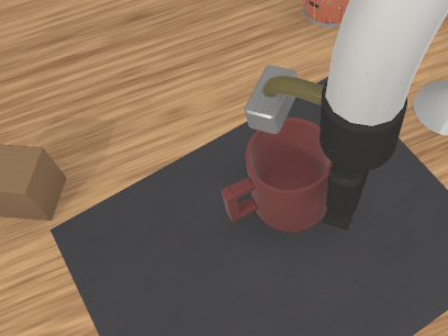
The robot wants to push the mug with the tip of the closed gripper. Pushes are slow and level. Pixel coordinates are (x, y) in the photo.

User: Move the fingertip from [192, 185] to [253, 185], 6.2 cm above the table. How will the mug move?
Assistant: It slides, and turns counterclockwise by about 15° (seen from above).
